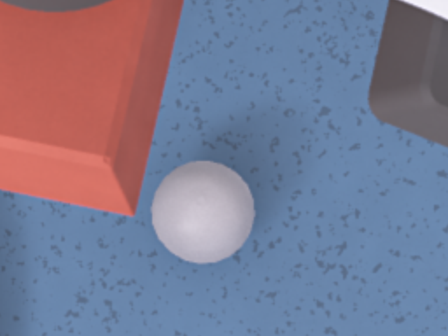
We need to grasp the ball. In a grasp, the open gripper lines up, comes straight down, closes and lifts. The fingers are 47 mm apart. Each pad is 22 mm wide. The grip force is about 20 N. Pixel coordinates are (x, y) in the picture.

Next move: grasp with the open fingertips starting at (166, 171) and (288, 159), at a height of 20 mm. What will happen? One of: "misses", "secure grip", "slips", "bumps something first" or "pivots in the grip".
bumps something first
